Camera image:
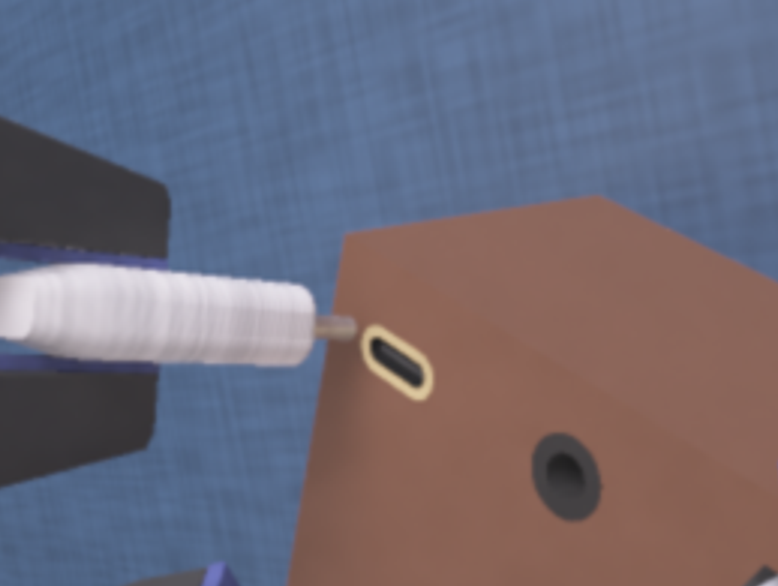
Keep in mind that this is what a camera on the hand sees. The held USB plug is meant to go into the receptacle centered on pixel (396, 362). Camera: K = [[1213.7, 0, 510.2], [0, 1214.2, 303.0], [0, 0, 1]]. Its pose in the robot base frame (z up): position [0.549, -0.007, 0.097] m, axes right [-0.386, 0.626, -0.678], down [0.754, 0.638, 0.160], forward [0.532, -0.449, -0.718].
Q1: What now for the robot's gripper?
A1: Swing the held USB plug's back end 11° down in the image and 9° farther from the camera, pivoting on its tip. Roll it 23° clockwise, as seen from its back end. Move the held USB plug 5.2 mm down in the image and 7.0 mm closer to the camera. Then slide it straight in.
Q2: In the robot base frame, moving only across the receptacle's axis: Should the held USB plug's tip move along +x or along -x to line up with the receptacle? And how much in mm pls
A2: 2.1 mm -x
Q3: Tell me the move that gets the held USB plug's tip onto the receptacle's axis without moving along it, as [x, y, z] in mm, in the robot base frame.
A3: [-2.1, 8.5, 0.0]
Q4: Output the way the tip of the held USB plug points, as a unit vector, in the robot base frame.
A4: [0.24, 0.05, -0.97]
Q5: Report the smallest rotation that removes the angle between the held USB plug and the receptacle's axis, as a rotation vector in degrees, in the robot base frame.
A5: [-3, 14, 0]
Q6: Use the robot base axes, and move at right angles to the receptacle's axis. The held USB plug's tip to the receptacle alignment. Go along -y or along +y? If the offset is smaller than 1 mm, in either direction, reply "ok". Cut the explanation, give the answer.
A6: +y
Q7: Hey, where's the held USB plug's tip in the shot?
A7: (329, 327)
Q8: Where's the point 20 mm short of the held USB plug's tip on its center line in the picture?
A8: (175, 317)
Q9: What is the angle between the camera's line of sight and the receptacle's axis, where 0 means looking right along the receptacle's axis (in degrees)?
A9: 50
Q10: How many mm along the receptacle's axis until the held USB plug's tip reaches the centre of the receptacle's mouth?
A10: 2.0 mm
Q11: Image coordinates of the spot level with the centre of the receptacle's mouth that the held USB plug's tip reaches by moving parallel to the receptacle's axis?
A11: (344, 324)
